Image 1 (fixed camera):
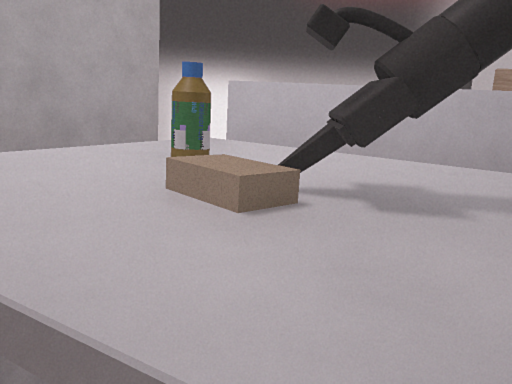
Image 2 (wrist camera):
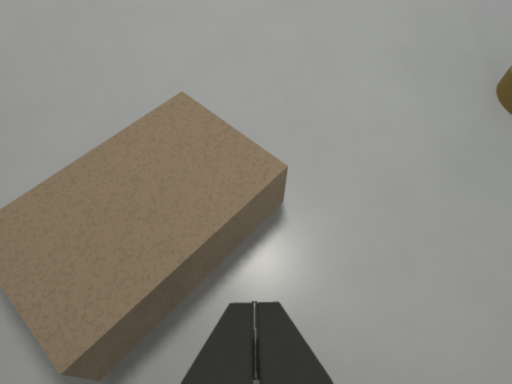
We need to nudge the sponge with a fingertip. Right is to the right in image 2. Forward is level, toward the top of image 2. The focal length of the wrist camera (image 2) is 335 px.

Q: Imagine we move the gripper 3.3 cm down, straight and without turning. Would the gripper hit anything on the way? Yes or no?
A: Yes

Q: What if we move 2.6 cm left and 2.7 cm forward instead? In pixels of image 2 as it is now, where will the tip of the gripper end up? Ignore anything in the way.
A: (190, 251)

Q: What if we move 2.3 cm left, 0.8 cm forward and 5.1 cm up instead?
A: (162, 241)

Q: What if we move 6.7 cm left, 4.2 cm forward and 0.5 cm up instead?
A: (96, 212)
